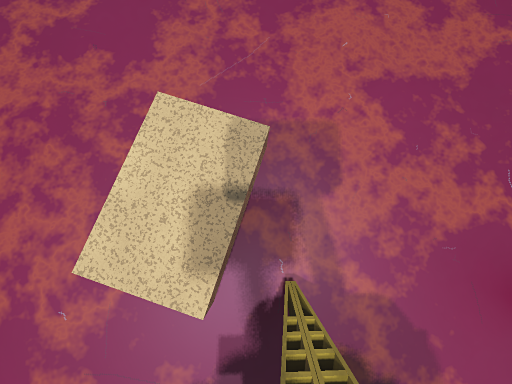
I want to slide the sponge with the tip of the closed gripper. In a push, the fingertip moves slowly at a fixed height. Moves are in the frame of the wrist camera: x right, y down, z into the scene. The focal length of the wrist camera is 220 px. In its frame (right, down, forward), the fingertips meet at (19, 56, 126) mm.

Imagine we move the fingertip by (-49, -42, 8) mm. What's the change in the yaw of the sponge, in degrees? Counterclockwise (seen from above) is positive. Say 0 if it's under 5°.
0
